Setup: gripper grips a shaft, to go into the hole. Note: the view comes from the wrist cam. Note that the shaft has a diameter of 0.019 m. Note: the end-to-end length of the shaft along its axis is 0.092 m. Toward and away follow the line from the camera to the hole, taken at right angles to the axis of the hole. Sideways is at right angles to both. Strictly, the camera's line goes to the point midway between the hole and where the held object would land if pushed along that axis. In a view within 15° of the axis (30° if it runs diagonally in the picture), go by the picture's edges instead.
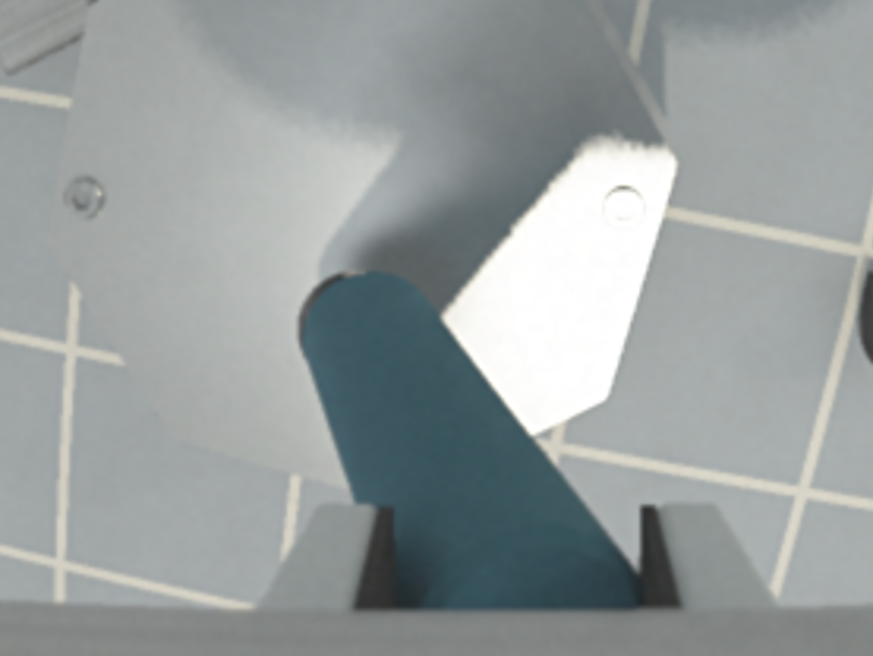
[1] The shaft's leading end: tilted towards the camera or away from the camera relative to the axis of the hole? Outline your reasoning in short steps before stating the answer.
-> Leading end at (370, 336)
50 mm back along its center line: (435, 459)
If it were straight, that would be at (287, 480)
The difference has a component of 82.8 px towards the camera
At about 8.65 px/mm, that's 82.8 / 8.65 = 9.6 mm
Its rear end leans asin(9.6 / 50) = 11° that way, so its leading end points away from the camera
Final answer: away

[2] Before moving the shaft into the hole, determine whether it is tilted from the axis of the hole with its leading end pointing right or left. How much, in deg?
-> left, 14 deg

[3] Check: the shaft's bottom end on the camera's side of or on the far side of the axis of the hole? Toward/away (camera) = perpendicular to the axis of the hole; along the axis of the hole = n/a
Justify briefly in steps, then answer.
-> Leading end at (370, 336), hole at (360, 333)
Gap along the axis ≈ 12.6 mm
Pushed straight in, it lands at (385, 311)
Its miss has a component of 32.0 px towards the camera
Scale that way ≈ 6.36 px/mm
Offset = 32.0 / 6.36 = 5.0 mm
Final answer: camera's side
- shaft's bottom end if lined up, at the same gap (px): (343, 360)
